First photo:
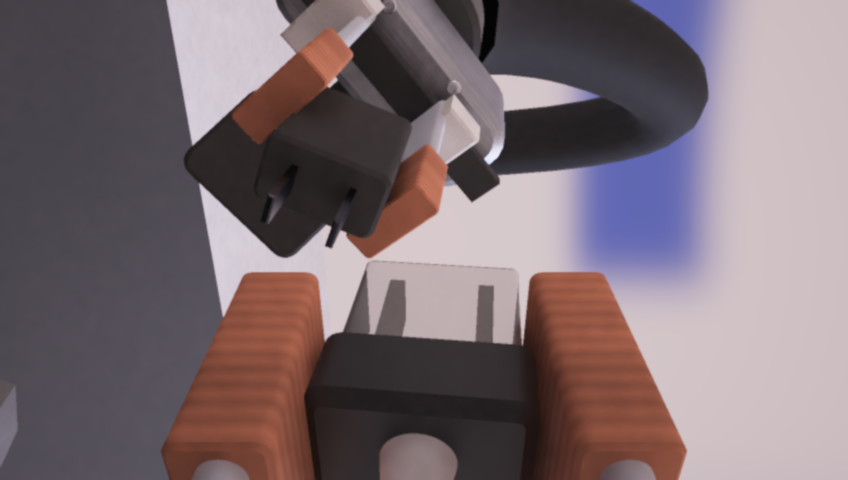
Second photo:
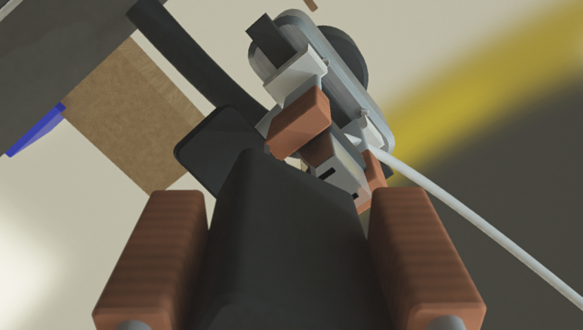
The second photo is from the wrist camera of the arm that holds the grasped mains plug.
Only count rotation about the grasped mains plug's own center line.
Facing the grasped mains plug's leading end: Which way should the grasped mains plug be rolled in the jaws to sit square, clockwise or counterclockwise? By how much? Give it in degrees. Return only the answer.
clockwise, 29°
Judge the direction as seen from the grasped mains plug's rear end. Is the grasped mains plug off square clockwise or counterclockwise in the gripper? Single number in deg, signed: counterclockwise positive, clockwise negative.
-29
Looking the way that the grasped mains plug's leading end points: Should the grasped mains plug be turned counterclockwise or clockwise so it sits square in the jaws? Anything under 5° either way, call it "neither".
counterclockwise
